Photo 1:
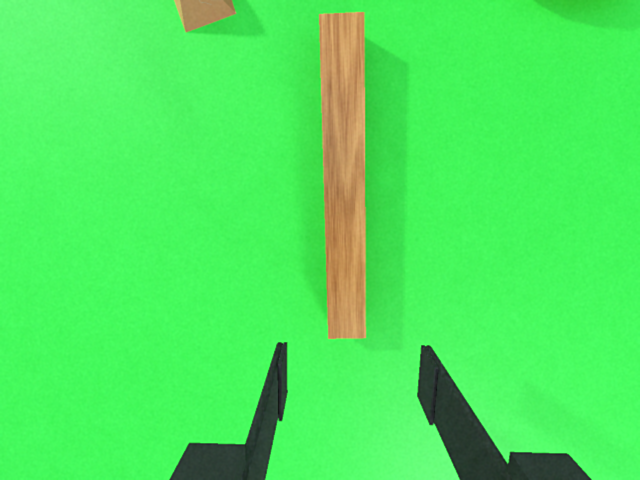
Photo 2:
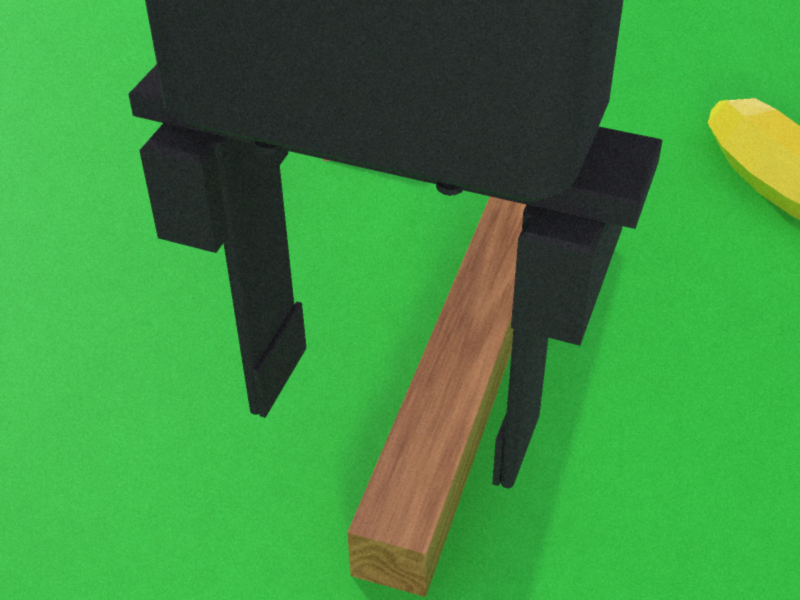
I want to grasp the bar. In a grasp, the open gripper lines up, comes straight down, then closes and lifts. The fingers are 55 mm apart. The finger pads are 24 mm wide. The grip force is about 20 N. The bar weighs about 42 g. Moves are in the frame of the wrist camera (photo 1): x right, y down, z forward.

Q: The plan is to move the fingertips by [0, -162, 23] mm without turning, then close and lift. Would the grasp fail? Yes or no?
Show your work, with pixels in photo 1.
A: Open fingertips: [293, 23] and [404, 23]
Their height above the table: 10 mm
Way in: clear.
The fingers overlap it by 10 mm from their tips.
Width at the pads: 21 mm
Once gripped, the pads press on it head-on.
Weight: about 42 g
Center of mass: [343, 190], 78 mm horizontally from the middle of where it's gripped
The pads can hold that.
Answer: No

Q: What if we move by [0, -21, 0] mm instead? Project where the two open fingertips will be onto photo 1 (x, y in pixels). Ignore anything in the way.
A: [287, 318] and [418, 321]
